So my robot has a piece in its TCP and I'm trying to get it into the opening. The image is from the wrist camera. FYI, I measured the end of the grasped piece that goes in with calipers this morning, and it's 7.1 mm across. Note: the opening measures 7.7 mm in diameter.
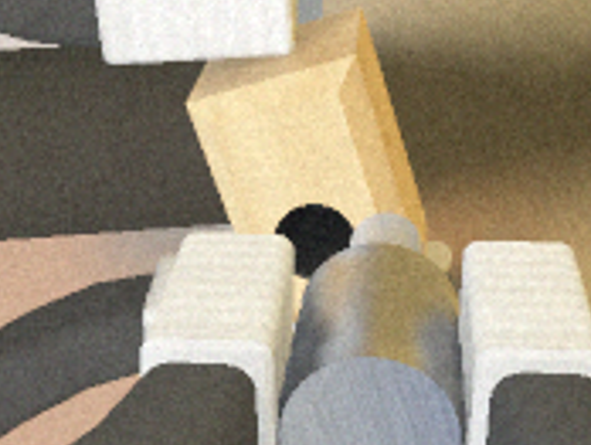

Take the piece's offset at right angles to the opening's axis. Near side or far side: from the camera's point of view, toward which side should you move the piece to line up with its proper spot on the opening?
Far side
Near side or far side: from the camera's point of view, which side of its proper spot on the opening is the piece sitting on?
Near side
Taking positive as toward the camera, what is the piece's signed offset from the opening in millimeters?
+1 mm
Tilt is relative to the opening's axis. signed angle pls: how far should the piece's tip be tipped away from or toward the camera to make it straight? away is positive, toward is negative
-3°
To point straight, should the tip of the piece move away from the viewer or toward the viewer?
toward
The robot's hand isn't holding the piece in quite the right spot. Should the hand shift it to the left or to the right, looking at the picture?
It should shift it to the left.
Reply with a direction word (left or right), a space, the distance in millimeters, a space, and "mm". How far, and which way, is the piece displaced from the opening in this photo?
right 7 mm
